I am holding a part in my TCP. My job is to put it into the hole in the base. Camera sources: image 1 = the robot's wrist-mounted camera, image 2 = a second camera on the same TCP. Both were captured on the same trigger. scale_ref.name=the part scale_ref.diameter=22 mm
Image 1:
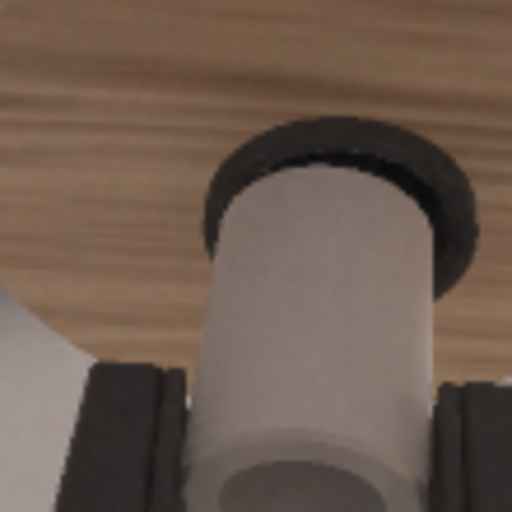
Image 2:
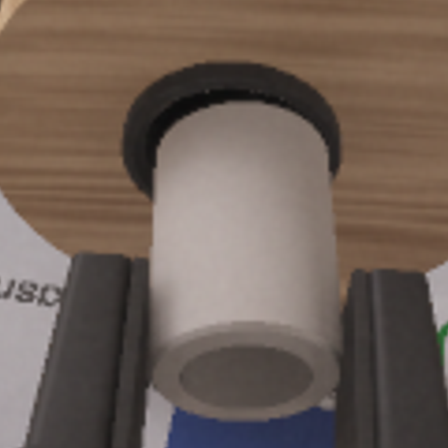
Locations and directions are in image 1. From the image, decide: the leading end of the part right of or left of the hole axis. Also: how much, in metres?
left, 0.001 m
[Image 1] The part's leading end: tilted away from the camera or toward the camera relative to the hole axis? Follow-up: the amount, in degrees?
away, 1 degree
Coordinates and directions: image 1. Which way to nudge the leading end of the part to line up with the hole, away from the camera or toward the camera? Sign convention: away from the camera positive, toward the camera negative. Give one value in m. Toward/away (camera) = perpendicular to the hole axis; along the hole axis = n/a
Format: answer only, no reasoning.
0.000
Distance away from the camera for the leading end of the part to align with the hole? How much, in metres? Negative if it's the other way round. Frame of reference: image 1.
0.000
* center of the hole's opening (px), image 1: (340, 241)
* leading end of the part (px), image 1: (326, 245)
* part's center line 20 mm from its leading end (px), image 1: (311, 401)
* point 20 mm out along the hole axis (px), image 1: (335, 398)
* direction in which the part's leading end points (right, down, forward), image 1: [0.09, -0.81, 0.58]
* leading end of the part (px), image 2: (242, 162)
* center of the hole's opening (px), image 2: (231, 159)
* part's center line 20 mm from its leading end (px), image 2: (244, 292)
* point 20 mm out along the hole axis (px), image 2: (226, 286)
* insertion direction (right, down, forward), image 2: [0.03, -0.83, 0.56]
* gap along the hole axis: 0.001 m
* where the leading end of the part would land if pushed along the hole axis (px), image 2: (242, 159)
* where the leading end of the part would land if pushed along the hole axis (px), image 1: (326, 240)
